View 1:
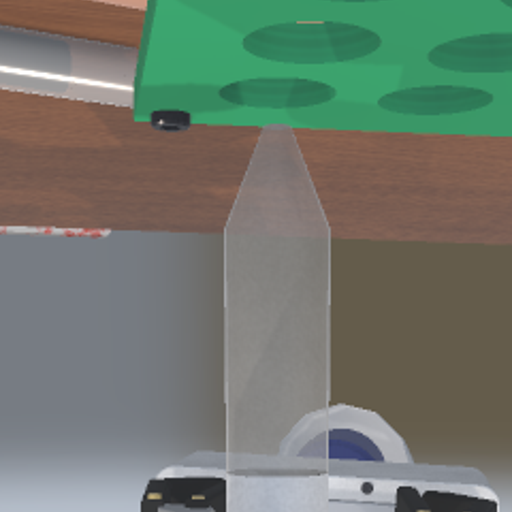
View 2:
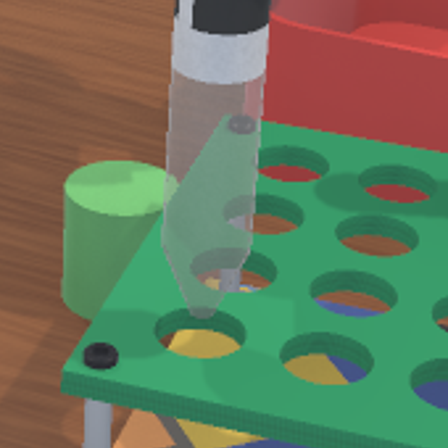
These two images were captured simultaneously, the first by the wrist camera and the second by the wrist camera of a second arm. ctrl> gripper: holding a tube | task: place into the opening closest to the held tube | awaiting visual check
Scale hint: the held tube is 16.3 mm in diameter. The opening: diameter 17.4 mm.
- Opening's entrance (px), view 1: [277, 93]
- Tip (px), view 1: [277, 126]
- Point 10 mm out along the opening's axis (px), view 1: [277, 166]
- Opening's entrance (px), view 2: [200, 332]
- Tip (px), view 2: [201, 313]
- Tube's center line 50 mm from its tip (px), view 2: [218, 69]
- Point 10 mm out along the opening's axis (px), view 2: [203, 286]
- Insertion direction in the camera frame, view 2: [-0.05, 0.89, 0.45]
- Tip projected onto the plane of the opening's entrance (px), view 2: [200, 333]
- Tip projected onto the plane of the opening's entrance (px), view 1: [277, 94]
